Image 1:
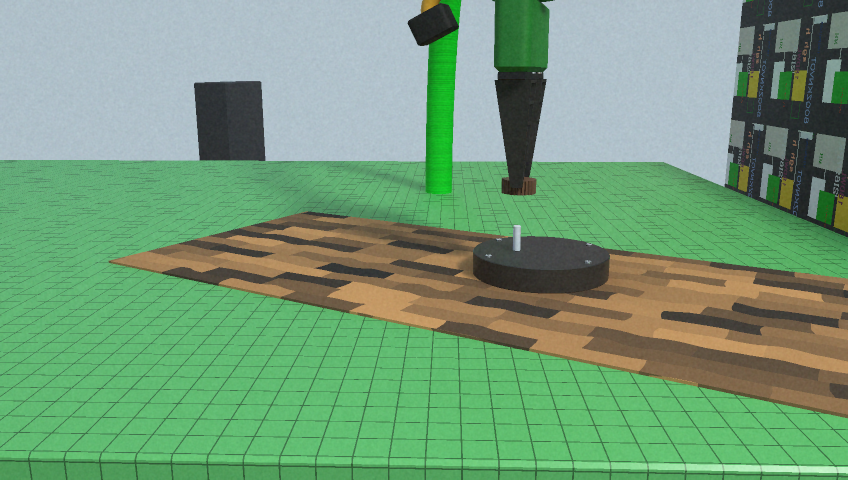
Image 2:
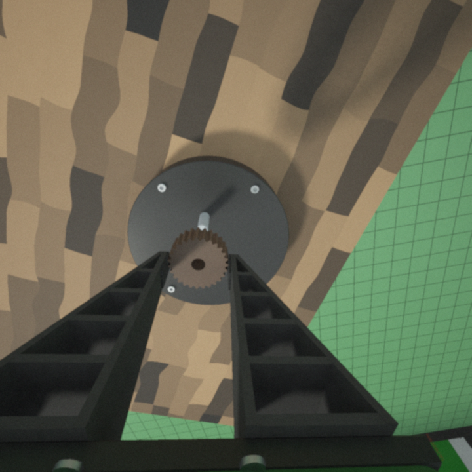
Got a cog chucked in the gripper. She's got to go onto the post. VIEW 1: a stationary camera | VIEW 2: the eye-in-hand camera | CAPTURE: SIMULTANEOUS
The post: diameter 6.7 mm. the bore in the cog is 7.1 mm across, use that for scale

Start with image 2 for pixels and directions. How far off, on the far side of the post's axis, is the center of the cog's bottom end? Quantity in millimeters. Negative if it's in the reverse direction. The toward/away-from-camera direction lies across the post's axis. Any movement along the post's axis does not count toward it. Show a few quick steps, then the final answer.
Image 2: leading end at (200, 252), post at (202, 229)
Image 1: leading end at (518, 192), post at (517, 225)
Let g be the gap along the axis, d the offset away from image 2's camera, and s the offset to the right in image 2
s ≈ 0.6 mm
In image 2 it looks 12.3 mm out along the axis: 0.42 g + 0.91 d = 12.3
In image 1 it looks 28.6 mm out along the axis: 0.98 g - 0.06 d + 0.2 s = 28.6
Solving: g = 29.1 mm, d = 0.1 mm
Final answer: 0.1
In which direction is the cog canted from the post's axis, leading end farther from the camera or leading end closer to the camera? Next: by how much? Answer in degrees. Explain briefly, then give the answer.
If it were straight, the cog would be seen about 30° from end-on
It's seen about 30° from end-on
Its back end leans 30 - 30 = 0°
Final answer: 0 deg
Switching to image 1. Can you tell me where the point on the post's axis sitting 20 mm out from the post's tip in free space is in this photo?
(517, 203)
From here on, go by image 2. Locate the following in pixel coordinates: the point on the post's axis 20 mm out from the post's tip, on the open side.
(200, 244)
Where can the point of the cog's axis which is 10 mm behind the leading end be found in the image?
(198, 262)
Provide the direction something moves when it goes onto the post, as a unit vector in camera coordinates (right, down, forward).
[-0.05, -0.44, 0.90]
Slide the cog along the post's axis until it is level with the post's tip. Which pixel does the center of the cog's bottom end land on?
(203, 230)
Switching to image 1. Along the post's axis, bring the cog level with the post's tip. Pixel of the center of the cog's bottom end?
(517, 225)
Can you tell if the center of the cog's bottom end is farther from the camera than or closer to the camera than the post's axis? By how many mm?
Farther, 0.5 mm
